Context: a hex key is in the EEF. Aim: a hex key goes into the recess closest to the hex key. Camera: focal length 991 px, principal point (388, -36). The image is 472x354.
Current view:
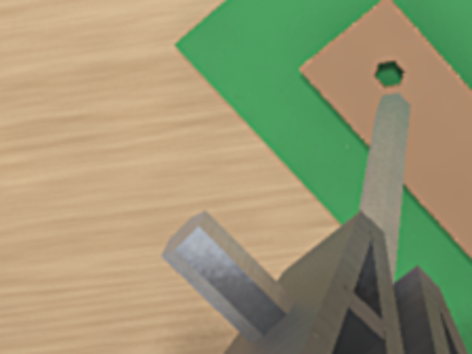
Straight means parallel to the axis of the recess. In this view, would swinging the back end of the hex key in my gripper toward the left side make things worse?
No

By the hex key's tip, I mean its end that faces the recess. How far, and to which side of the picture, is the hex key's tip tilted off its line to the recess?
2° to the left

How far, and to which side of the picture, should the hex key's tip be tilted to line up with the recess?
2° to the right

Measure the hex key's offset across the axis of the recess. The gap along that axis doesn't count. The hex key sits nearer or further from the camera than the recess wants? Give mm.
Nearer, 3.9 mm.

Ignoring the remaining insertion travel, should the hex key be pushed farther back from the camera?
Yes.

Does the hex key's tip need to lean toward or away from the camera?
It needs to lean away from the camera.

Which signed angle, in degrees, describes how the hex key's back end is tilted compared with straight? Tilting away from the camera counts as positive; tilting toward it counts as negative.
+2°

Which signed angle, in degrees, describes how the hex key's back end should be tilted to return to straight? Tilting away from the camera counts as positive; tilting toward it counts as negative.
-2°

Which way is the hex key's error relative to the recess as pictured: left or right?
Right
